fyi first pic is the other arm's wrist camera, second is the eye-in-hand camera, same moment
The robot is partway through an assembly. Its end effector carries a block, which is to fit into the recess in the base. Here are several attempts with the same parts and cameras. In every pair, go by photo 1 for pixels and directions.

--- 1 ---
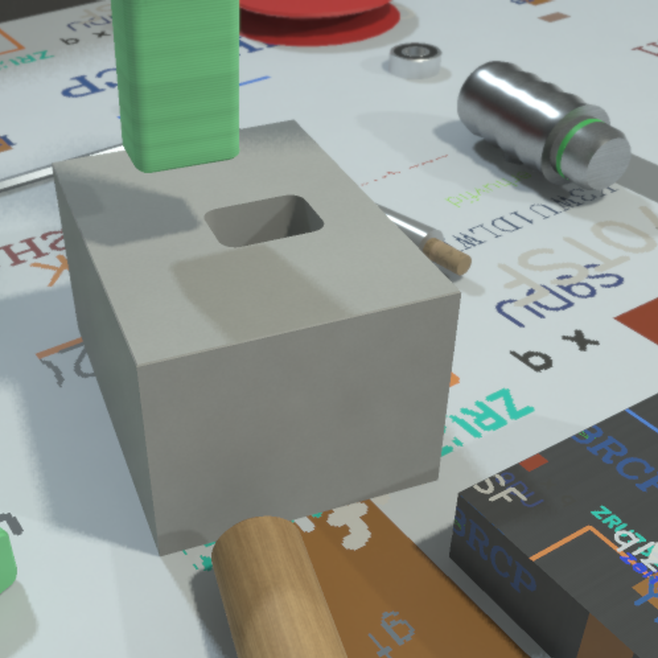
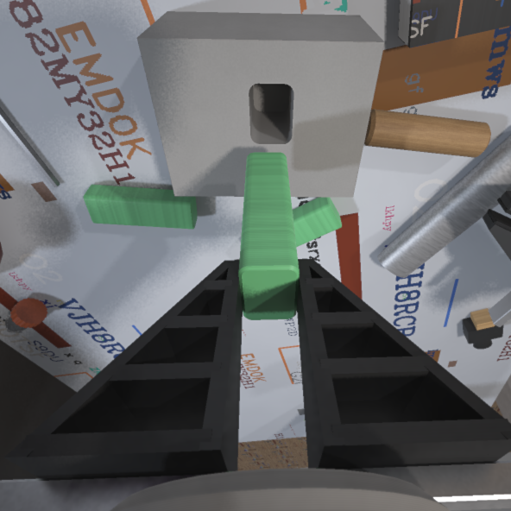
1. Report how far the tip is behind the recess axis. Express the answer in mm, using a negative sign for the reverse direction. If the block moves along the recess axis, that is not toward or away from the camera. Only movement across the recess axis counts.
-3
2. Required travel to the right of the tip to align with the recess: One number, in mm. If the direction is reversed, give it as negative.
18
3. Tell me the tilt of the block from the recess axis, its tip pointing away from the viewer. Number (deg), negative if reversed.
0.7
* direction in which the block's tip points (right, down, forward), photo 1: [0.02, 0.79, 0.61]

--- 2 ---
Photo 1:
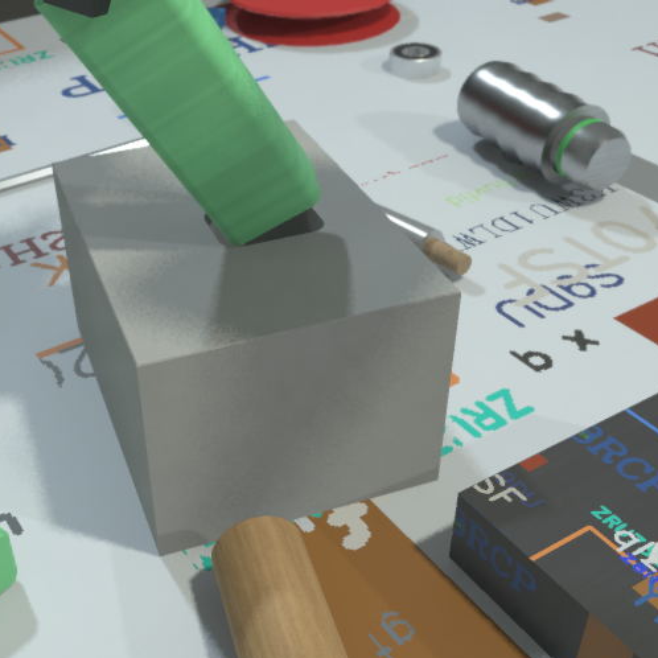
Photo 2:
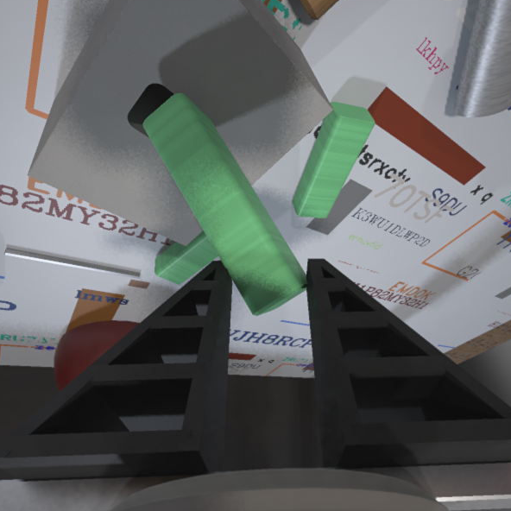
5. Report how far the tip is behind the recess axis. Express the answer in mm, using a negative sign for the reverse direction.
-5
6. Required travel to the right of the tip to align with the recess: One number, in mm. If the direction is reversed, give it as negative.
-2
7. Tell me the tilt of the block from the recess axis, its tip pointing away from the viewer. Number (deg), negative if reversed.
11.7
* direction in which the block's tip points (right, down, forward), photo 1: [0.53, 0.57, 0.63]
